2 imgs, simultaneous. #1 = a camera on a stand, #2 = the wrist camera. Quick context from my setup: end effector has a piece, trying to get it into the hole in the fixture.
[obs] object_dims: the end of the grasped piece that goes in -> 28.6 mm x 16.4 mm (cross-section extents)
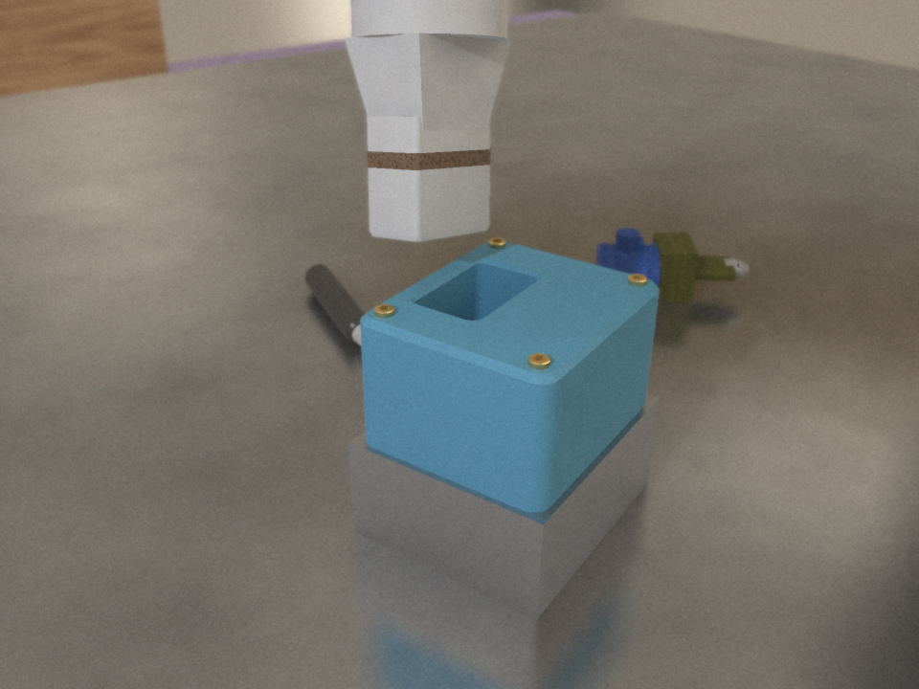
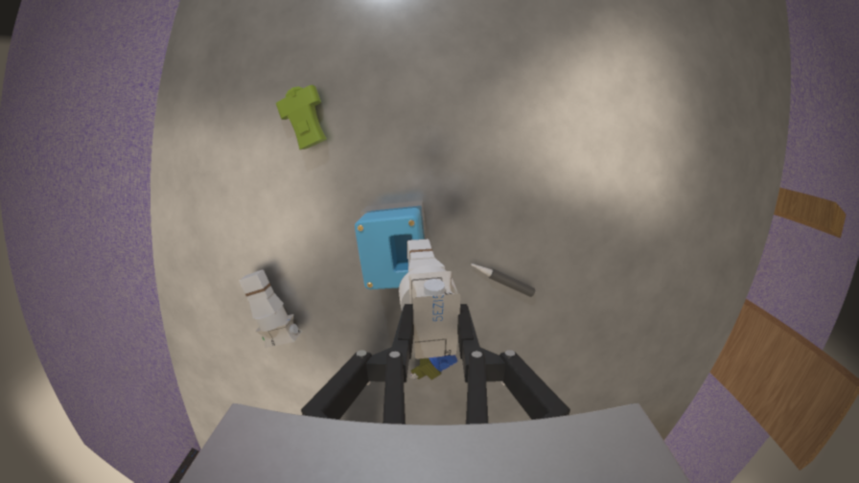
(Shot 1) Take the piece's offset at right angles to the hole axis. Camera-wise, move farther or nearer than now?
Nearer
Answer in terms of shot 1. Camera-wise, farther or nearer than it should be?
Farther
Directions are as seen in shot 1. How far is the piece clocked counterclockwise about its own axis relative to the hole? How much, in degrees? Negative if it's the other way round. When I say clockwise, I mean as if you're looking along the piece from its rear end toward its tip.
-5
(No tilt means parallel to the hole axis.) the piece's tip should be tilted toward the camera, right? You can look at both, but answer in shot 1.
no
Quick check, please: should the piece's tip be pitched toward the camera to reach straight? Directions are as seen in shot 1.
No
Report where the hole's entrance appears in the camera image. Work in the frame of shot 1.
(477, 287)
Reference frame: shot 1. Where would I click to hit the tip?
(430, 233)
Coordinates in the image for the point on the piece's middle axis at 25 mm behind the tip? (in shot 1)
(430, 130)
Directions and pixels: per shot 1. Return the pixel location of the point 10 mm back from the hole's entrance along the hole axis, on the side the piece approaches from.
(478, 250)
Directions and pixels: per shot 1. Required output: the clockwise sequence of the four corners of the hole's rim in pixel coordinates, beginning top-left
(410, 300), (479, 258), (540, 275), (475, 320)
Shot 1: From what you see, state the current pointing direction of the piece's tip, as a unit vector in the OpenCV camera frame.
[0.00, 0.97, 0.25]
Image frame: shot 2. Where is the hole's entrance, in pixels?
(402, 253)
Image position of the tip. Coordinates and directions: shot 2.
(418, 255)
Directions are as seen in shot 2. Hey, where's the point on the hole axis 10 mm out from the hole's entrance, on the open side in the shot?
(401, 257)
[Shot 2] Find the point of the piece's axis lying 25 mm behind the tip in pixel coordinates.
(422, 272)
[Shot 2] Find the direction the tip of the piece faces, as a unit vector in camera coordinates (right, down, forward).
[-0.15, -0.45, 0.88]
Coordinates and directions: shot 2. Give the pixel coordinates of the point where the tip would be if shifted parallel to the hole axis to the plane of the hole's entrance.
(419, 250)
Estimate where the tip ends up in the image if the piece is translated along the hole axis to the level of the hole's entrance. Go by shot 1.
(431, 275)
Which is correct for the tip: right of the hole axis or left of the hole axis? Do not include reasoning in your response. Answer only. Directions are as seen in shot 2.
right
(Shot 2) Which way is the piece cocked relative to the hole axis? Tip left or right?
left
